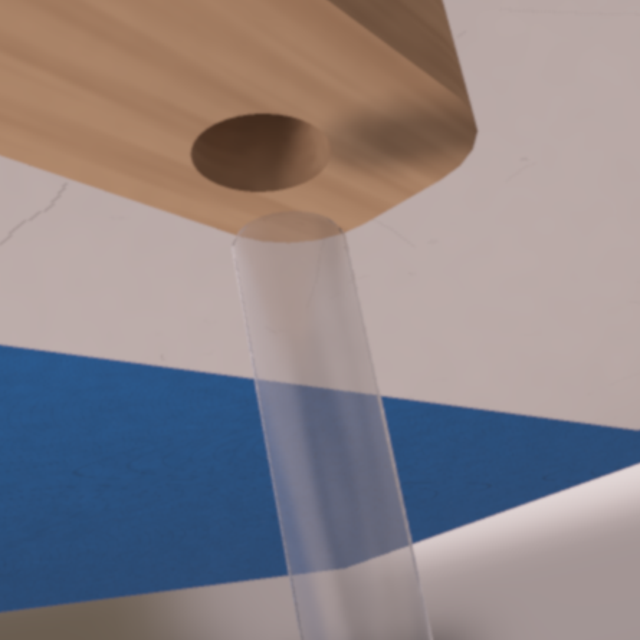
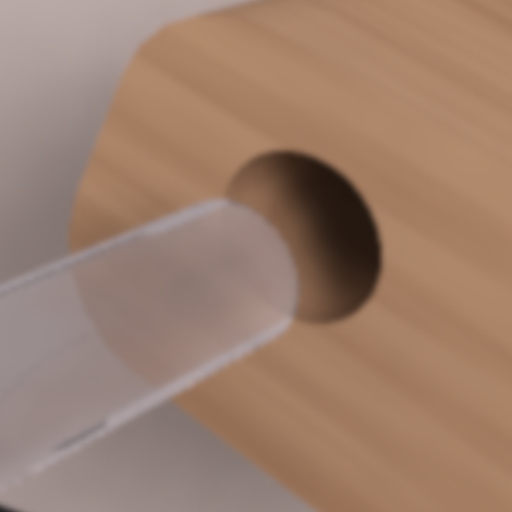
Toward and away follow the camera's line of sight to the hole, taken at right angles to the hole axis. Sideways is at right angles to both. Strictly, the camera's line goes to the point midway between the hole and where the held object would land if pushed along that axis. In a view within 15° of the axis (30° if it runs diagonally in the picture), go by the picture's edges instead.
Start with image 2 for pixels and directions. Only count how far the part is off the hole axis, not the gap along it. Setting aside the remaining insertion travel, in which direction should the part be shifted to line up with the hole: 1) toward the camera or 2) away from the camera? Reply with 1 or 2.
1
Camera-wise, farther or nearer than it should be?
Farther
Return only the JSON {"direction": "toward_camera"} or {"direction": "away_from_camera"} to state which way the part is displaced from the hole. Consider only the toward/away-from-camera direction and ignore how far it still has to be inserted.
{"direction": "away_from_camera"}
